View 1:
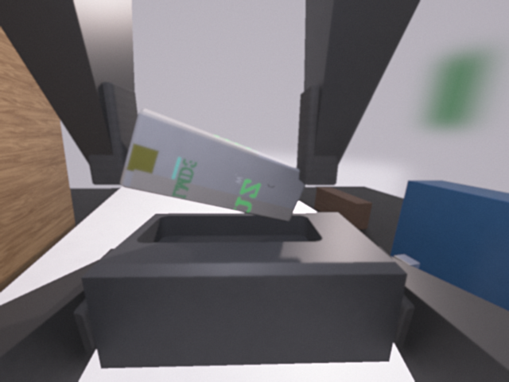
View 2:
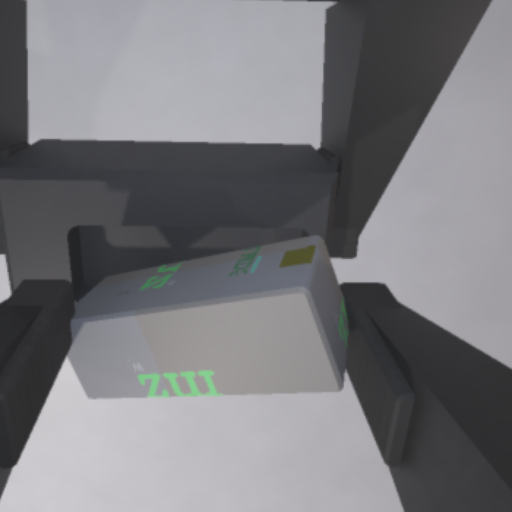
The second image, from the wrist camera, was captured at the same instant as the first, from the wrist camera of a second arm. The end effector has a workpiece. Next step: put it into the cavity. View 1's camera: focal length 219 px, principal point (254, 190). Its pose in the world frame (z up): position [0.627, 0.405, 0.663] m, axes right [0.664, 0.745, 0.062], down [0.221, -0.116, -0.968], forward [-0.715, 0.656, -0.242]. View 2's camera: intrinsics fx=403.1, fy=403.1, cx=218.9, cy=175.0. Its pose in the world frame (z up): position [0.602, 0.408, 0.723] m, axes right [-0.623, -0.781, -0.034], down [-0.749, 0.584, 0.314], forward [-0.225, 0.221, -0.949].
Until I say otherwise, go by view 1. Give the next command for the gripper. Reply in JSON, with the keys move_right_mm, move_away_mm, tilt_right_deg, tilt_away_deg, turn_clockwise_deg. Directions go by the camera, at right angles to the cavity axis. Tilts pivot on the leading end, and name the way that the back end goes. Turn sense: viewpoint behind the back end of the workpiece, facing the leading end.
{"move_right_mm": 6.6, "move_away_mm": -0.4, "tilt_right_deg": -21, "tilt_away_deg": 2, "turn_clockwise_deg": 23}
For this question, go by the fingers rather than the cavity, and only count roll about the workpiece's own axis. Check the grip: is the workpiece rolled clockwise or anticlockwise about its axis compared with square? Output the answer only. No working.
anticlockwise
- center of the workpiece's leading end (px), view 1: (214, 196)
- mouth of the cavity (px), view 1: (232, 227)
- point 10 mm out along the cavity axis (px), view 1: (232, 202)
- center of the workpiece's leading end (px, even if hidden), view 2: (214, 295)
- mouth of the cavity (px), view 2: (189, 269)
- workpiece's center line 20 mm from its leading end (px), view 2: (178, 352)
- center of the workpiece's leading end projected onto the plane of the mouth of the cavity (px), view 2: (214, 268)
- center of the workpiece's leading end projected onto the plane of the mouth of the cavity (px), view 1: (215, 227)
